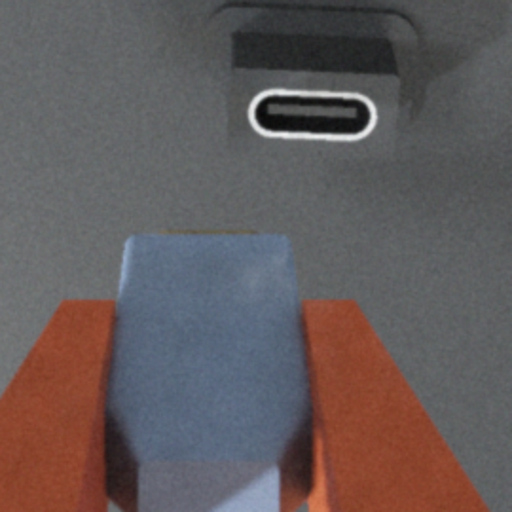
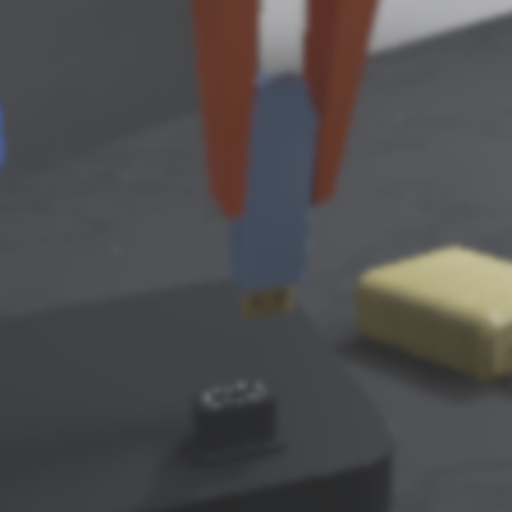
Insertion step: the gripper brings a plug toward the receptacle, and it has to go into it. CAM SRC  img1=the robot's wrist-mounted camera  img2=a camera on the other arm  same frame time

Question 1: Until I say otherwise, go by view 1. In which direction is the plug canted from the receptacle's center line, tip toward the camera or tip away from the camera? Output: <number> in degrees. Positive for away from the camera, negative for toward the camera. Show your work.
Tip at (208, 245)
30 mm back along its center line: (208, 408)
If it were straight, that would be at (206, 472)
The difference has a component of 61.2 px toward the camera
At about 14.74 px/mm, that's 61.2 / 14.74 = 4.2 mm
Its tail end leans asin(4.2 / 30) = 8° that way, so its tip points away from the camera
Answer: 8

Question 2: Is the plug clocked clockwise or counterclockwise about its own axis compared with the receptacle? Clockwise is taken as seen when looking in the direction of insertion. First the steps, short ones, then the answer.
Across its tip, its midline runs from (151, 245) to (265, 245)
Matched to the receptacle, that would run from (151, 243) to (265, 248)
So it's rolled about 3° counterclockwise
Answer: Counterclockwise

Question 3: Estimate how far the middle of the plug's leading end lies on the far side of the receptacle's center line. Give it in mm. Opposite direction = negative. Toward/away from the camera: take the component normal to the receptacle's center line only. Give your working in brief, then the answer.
View 1: tip at (208, 245), receptacle at (312, 114)
View 2: tip at (265, 312), receptacle at (233, 394)
Let g be the gap along the axis, d the offset away from view 1's camera, and s the offset to the right in view 1
s ≈ -8.1 mm
In view 1 it looks 8.4 mm out along the axis: 0.38 g + 0.92 d + 0.07 s = 8.4
In view 2 it looks 13.2 mm out along the axis: 0.86 g + 0.47 d - 0.19 s = 13.2
Solving: g = 10.6 mm, d = 5.4 mm
Answer: 5.4

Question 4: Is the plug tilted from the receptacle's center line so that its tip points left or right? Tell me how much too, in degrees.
1° left
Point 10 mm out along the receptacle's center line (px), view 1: (318, 168)
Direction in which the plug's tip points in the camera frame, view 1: [0.00, -0.34, 0.94]
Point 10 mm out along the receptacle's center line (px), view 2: (231, 340)
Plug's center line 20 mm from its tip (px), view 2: (270, 207)
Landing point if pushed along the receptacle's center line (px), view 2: (266, 369)
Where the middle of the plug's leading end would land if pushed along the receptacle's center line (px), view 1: (209, 184)
